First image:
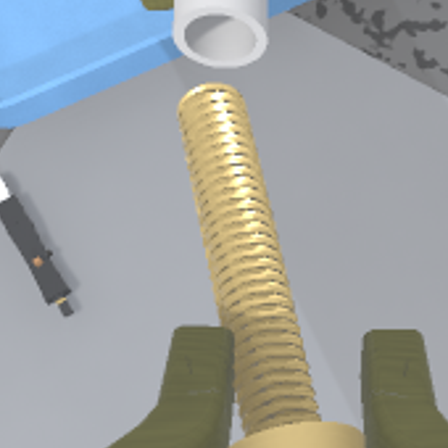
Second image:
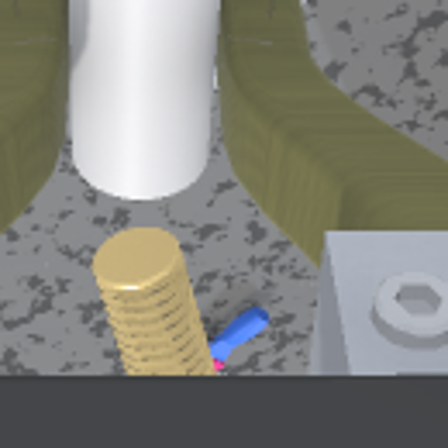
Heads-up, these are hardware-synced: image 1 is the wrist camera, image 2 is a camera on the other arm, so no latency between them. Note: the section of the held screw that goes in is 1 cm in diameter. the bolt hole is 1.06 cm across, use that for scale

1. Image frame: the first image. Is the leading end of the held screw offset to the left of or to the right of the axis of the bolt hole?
Left
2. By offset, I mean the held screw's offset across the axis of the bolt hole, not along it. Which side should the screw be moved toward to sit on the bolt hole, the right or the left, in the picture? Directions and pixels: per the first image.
right
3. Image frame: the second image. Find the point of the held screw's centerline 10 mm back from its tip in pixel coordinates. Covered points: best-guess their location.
(155, 321)
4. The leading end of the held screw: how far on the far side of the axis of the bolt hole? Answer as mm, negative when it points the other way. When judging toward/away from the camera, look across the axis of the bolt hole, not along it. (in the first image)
-2
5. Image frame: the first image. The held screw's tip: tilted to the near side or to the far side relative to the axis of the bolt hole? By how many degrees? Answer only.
12 degrees to the far side
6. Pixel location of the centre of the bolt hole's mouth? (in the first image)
(220, 38)
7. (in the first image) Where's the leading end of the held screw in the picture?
(211, 107)
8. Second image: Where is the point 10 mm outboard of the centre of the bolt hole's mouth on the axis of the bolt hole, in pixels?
(138, 218)
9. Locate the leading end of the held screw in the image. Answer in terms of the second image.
(135, 254)
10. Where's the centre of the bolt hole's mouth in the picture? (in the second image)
(140, 150)
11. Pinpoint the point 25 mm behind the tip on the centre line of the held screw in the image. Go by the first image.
(243, 252)
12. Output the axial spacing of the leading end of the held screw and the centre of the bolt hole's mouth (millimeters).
13
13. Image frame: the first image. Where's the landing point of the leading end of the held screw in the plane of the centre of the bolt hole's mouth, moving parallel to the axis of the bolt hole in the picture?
(213, 26)
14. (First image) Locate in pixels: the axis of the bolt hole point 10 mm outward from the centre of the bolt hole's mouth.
(218, 100)
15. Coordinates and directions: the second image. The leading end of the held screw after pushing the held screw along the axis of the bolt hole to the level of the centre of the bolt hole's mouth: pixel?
(137, 169)
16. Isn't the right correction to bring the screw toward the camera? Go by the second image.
No
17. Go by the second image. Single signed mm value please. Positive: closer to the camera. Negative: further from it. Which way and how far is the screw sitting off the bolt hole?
3
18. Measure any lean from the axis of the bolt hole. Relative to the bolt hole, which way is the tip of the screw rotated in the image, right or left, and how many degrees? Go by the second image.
Left, 14 degrees
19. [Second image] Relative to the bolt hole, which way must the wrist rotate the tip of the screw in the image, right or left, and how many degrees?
Right, 14 degrees
